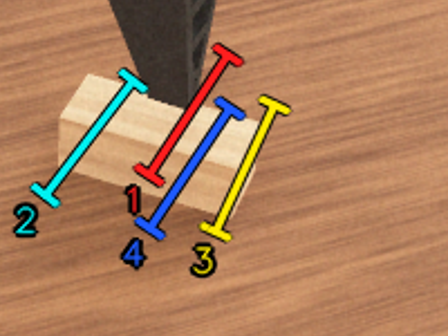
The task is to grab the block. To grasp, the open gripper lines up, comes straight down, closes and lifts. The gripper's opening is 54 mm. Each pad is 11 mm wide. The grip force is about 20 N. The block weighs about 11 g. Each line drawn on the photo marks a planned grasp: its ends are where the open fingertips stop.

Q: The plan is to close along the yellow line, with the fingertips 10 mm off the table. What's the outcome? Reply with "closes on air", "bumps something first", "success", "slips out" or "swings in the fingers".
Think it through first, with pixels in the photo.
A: Open fingertips: (215, 231) and (274, 105)
Way in: clear.
The fingers overlap it by 9 mm from their tips.
Width at the pads: 19 mm
Once gripped, the pads press on it head-on.
Weight: about 11 g
Center of mass: (158, 144), 24 mm horizontally from the middle of where it's gripped
The pads can hold that.
Answer: success
